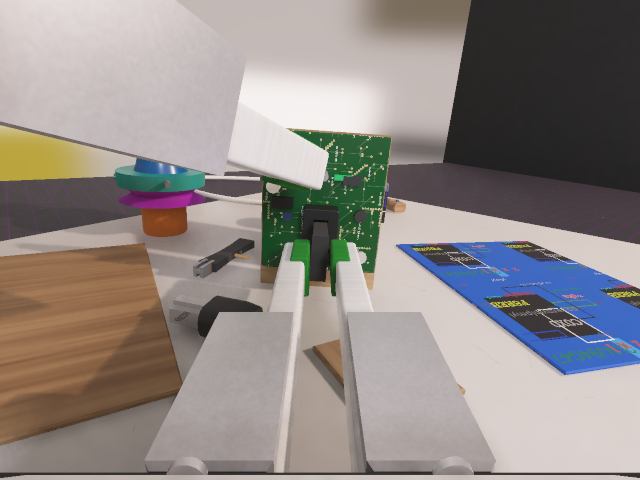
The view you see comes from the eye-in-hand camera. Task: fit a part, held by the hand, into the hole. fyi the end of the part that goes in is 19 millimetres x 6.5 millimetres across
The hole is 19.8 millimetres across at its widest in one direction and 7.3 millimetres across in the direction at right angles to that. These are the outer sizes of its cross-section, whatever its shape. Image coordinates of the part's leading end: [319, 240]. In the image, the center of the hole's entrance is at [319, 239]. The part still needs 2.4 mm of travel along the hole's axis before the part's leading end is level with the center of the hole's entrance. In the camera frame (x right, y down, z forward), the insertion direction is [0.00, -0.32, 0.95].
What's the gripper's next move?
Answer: It's lined up and straight, so guide it straight in.
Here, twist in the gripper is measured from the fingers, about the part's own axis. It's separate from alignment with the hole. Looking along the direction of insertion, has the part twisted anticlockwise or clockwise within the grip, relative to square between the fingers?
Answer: clockwise
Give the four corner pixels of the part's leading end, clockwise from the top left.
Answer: [313, 221], [327, 222], [324, 259], [311, 258]
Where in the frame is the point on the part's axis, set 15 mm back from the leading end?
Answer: [319, 252]
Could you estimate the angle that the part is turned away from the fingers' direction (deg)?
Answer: 1
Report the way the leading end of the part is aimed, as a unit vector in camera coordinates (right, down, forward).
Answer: [0.00, -0.32, 0.95]
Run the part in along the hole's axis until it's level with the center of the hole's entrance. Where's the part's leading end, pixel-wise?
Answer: [319, 239]
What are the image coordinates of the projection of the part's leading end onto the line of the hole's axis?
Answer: [319, 241]
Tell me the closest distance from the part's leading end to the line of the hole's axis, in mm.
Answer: 0.1
